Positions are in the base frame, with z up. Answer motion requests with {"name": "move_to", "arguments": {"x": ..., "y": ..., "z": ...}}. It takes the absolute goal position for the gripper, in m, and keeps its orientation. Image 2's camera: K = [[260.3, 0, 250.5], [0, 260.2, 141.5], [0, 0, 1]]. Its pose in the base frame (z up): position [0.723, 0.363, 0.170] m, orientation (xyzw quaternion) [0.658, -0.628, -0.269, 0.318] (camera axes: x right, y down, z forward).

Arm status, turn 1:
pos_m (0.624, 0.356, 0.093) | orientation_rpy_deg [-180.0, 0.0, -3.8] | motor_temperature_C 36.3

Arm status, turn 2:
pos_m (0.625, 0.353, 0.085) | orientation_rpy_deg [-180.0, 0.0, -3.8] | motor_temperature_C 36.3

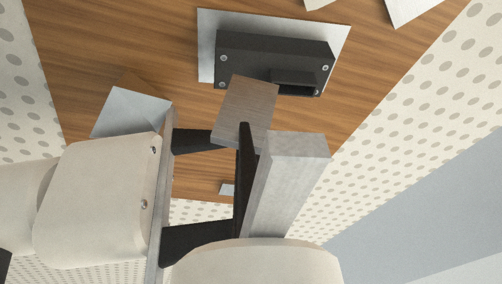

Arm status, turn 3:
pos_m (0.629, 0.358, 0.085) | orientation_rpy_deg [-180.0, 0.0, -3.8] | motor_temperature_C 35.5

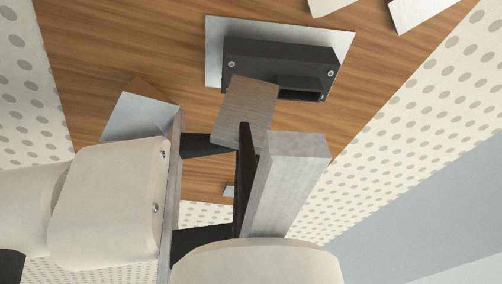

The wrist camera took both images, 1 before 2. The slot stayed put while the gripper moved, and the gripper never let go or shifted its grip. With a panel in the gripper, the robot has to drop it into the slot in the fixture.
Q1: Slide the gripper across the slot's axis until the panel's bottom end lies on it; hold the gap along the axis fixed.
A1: {"name": "move_to", "arguments": {"x": 0.613, "y": 0.328, "z": 0.085}}
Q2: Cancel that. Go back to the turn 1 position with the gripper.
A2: {"name": "move_to", "arguments": {"x": 0.624, "y": 0.356, "z": 0.093}}
